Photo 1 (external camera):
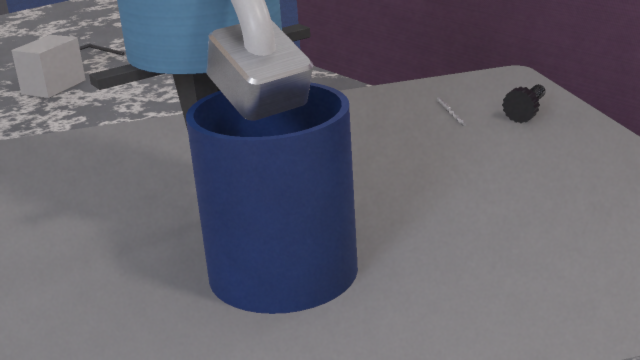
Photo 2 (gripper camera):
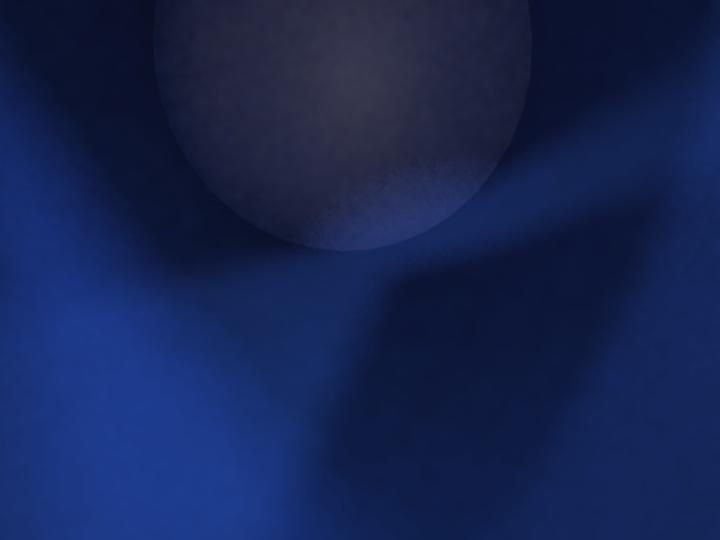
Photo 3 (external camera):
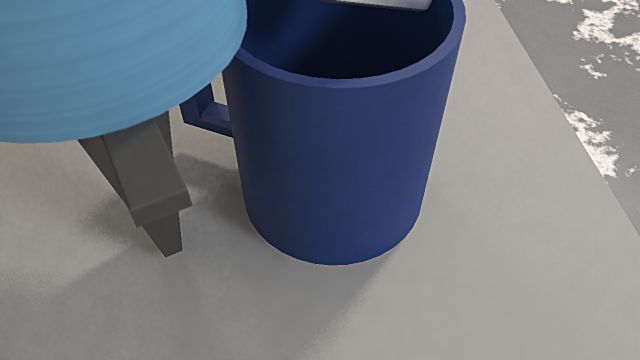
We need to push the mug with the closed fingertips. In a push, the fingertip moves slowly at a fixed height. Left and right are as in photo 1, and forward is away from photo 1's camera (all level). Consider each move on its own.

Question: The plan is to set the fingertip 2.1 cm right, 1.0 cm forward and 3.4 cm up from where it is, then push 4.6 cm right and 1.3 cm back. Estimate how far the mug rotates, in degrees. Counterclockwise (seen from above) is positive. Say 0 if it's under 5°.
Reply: -23

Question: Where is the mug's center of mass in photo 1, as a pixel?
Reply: (281, 198)

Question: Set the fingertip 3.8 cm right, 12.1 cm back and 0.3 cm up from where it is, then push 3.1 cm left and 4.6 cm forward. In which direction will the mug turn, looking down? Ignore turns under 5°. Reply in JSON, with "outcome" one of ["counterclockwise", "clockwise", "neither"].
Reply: {"outcome": "clockwise"}

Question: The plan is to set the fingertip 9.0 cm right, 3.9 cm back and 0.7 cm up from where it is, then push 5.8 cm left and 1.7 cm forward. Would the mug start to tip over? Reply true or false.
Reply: false

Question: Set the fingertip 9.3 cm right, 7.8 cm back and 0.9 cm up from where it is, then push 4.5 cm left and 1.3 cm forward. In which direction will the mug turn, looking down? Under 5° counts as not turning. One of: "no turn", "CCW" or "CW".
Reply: CW

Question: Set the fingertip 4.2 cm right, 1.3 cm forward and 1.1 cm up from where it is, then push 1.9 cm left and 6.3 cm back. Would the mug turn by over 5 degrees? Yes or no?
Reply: Yes
